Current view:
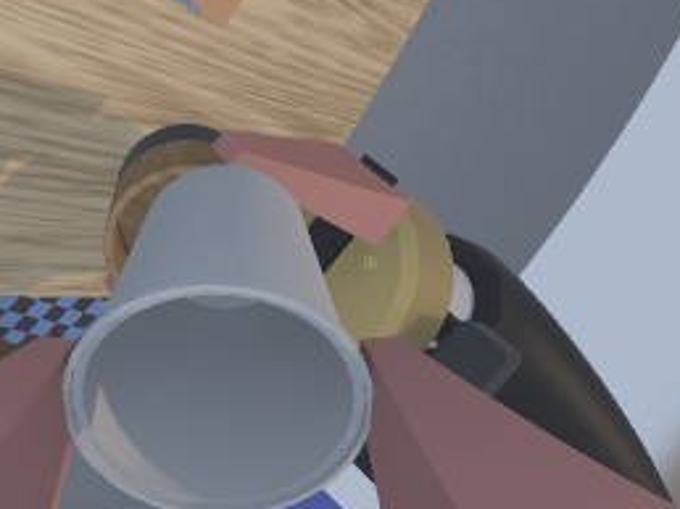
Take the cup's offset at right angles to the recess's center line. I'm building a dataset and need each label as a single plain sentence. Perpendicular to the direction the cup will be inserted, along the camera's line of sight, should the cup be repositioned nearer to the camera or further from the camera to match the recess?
It should be repositioned further from the camera.
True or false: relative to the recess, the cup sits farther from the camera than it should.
False
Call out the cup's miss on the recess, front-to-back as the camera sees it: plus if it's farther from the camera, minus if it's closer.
-10 mm
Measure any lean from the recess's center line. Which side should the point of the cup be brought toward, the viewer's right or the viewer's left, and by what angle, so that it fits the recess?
The viewer's left, 5.6°
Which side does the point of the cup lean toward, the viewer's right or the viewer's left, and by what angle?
The viewer's right, 5.6°
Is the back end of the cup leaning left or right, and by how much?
Left, 5.6°
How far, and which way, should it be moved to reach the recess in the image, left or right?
8 mm left
